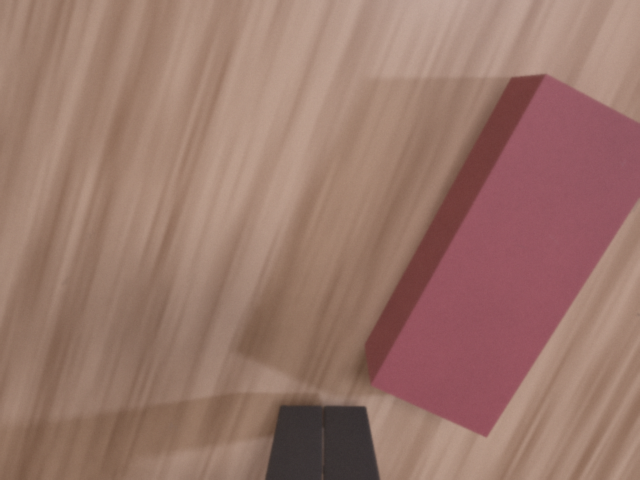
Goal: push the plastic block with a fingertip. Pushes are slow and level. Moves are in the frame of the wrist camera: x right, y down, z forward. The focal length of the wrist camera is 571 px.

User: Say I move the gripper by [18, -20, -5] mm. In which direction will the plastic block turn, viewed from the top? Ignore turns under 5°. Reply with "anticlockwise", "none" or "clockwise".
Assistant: none

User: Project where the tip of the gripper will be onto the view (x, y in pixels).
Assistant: [405, 338]

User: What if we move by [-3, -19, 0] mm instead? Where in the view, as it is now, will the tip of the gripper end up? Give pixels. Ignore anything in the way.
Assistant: [310, 336]
